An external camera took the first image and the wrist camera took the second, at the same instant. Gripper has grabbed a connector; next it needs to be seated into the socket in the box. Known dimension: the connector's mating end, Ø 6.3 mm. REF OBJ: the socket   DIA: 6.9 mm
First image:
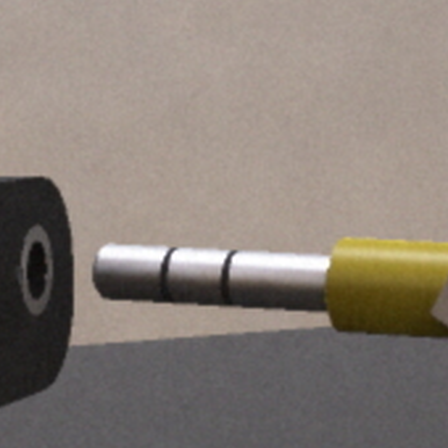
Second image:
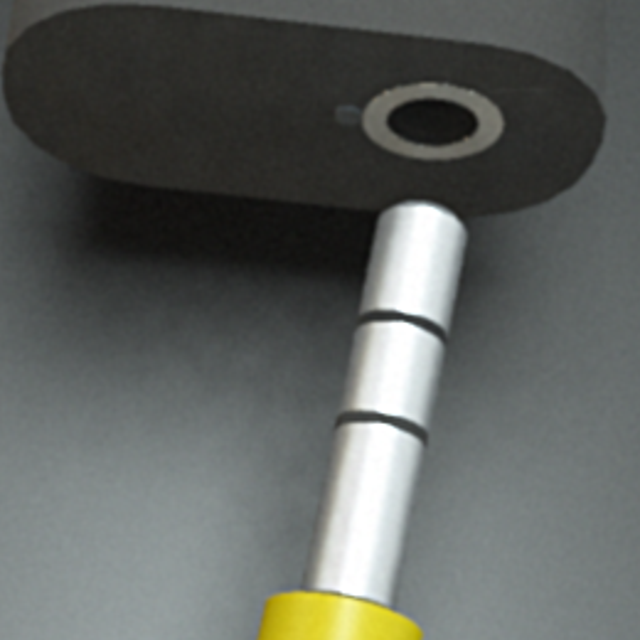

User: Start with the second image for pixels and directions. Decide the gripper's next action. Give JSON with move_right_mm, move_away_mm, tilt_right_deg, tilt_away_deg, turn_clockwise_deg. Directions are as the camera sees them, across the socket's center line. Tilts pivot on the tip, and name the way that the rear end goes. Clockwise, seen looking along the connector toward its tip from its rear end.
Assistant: {"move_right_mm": 0.2, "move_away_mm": -0.1, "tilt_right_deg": 8, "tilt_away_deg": -1, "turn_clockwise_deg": 0}
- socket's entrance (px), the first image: [36, 270]
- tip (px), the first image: [100, 271]
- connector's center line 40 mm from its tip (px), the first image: [428, 289]
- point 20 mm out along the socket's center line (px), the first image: [201, 270]
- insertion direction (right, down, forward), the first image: [-0.97, 0.03, 0.24]
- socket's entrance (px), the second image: [432, 122]
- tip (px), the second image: [424, 217]
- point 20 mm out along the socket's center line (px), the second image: [421, 370]
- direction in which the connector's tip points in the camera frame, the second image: [0.20, -0.88, 0.43]
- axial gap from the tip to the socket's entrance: 8 mm
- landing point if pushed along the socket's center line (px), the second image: [429, 122]
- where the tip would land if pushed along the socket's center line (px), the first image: [35, 271]
